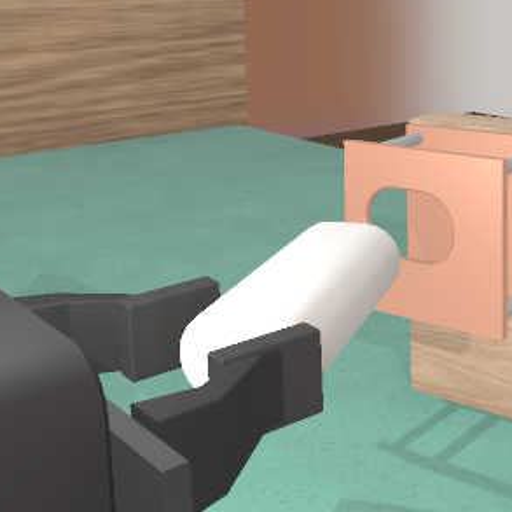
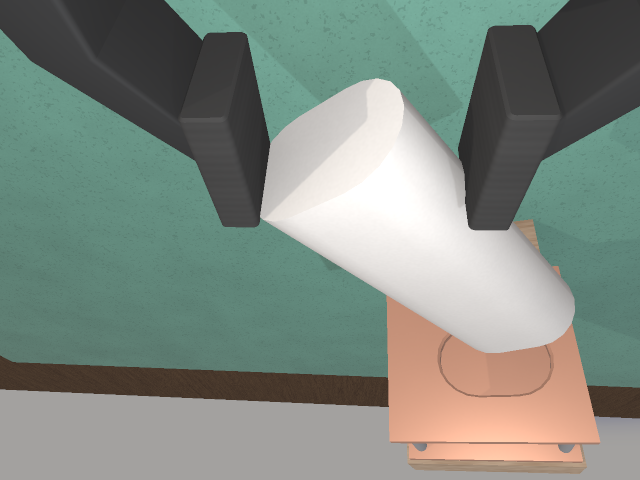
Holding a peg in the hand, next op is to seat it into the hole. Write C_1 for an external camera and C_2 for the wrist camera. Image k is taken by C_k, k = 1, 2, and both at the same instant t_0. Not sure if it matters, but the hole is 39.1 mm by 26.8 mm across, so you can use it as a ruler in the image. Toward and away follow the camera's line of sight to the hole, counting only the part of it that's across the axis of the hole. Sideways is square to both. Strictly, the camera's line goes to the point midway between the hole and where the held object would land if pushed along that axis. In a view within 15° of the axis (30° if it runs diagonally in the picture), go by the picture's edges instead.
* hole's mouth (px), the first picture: (407, 226)
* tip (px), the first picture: (348, 258)
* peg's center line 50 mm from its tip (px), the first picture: (304, 301)
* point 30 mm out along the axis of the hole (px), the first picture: (359, 245)
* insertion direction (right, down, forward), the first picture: [0.60, -0.12, 0.79]
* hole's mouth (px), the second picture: (493, 357)
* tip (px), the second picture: (511, 311)
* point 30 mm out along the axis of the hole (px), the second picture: (491, 328)
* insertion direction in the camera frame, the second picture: [0.32, 0.51, 0.80]
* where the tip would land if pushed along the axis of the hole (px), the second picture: (511, 339)
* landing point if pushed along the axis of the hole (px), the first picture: (391, 240)

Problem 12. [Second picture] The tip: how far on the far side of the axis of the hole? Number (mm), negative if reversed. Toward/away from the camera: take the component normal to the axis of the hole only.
7.4

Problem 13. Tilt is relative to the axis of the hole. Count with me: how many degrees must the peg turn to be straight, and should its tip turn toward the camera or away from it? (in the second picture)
4 degrees, toward the camera.
